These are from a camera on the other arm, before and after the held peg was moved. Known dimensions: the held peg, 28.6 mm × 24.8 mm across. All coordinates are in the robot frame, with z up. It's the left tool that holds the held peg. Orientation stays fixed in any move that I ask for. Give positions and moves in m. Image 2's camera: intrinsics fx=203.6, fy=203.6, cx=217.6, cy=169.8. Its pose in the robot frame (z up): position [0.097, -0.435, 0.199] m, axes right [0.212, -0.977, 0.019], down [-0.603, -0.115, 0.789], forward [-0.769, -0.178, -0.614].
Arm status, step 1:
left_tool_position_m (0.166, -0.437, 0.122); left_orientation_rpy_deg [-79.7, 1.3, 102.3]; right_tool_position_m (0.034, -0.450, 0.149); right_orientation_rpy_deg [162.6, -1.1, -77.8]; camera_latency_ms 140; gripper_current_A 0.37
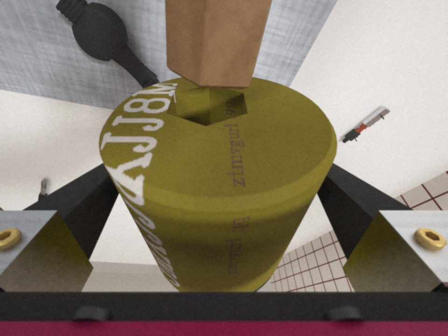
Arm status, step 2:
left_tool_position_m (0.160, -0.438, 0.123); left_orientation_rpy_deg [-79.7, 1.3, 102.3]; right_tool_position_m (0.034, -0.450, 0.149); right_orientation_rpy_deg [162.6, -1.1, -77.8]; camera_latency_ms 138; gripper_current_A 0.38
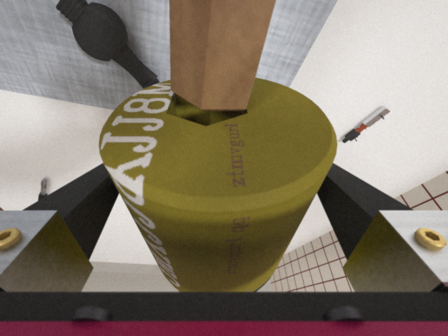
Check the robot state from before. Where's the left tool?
(0.160, -0.438, 0.123)
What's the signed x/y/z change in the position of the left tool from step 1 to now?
(-0.006, -0.001, 0.001)
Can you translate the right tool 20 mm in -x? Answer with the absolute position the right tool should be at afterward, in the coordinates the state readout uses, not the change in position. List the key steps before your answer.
Now at (0.034, -0.450, 0.149)
Move by (-0.020, 0.000, 0.000)
x: 0.034 - 0.020 = 0.014
y: -0.450 + 0.000 = -0.450
z: 0.149 + 0.000 = 0.149
So: (0.014, -0.450, 0.149)
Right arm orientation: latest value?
[162.6, -1.1, -77.8]
